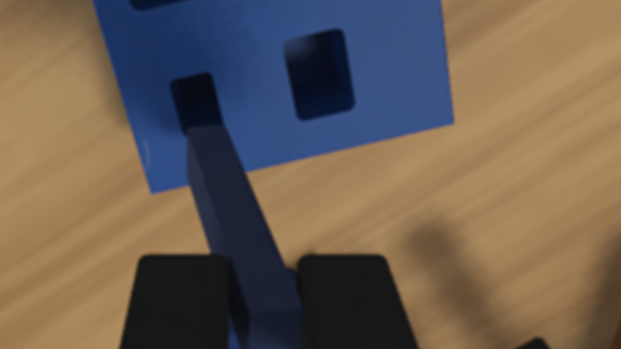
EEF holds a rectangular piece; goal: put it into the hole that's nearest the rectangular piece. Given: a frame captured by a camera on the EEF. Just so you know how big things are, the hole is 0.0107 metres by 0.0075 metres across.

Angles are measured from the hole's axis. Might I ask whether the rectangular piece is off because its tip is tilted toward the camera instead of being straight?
Yes
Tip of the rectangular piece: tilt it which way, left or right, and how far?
8° to the right
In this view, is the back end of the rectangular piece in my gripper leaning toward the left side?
No
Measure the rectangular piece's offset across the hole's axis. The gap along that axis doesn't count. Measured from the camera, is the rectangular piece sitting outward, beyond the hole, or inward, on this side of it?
Outward
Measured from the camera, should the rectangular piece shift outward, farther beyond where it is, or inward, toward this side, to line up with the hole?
Inward
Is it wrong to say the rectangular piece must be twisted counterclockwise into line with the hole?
No
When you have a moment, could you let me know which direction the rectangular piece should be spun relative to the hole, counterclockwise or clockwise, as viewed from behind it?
Counterclockwise
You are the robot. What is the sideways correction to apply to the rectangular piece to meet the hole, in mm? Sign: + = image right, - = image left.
-0.8 mm
